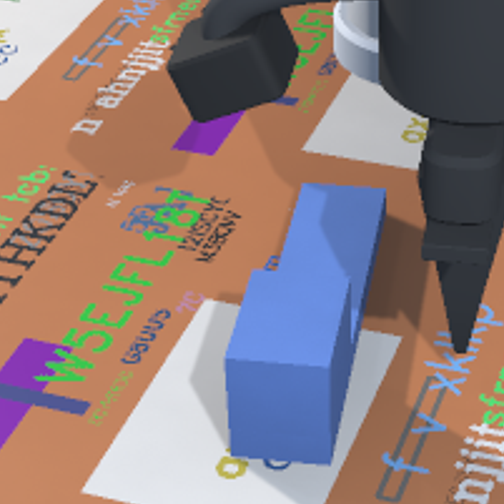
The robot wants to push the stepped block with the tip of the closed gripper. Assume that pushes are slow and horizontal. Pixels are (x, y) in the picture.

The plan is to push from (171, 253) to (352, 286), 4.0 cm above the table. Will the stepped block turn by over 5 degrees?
No.
